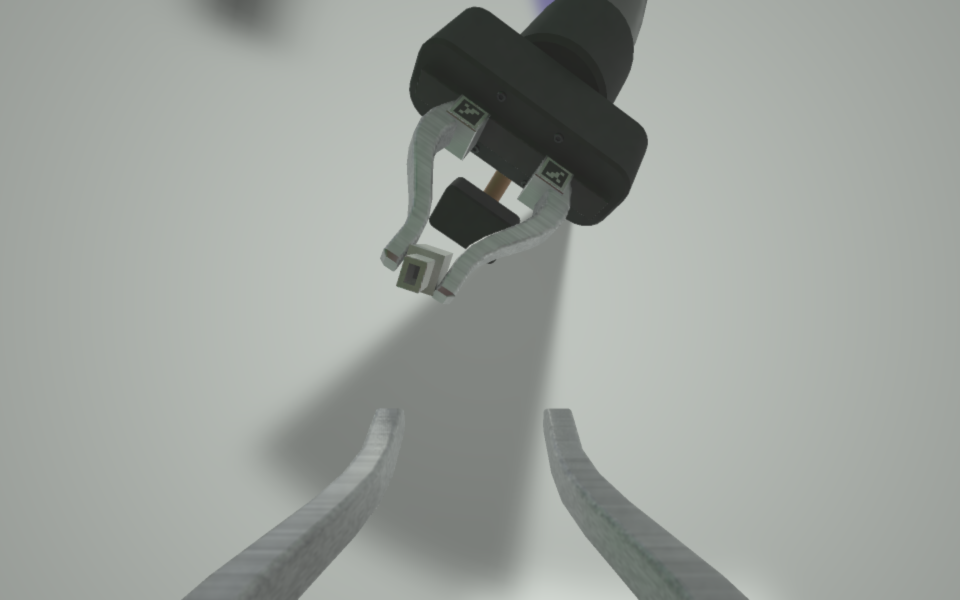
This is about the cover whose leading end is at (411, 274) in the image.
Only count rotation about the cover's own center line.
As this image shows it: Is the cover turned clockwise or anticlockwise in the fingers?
anticlockwise
